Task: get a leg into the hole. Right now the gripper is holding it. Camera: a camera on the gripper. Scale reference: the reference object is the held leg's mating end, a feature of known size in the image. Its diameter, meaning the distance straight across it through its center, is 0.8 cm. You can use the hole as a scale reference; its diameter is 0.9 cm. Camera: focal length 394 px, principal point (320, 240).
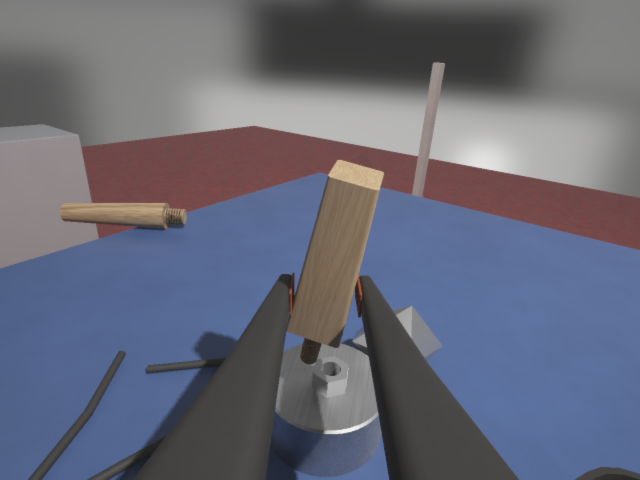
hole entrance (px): (331, 368)
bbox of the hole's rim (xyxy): [321, 361, 340, 376]
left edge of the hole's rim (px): (321, 368)
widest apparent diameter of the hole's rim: 20 px
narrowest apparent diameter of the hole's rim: 14 px
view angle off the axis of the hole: 48°
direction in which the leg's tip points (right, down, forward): [-0.19, 0.82, 0.54]
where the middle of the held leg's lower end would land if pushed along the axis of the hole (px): (308, 367)
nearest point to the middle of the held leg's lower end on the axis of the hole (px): (331, 359)
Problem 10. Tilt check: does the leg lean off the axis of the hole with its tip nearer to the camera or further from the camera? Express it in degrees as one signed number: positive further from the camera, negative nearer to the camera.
8
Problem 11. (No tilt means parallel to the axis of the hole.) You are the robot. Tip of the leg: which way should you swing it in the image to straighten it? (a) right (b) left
a
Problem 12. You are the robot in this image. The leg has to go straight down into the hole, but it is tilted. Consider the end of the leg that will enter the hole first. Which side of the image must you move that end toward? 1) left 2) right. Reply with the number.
2
